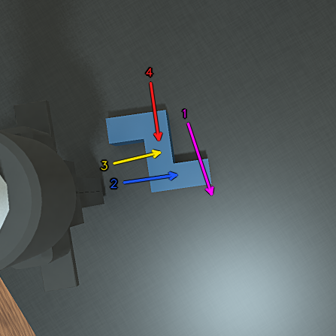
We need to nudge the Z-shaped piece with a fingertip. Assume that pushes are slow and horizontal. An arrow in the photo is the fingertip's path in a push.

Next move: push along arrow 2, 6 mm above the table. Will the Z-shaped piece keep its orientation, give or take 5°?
No.
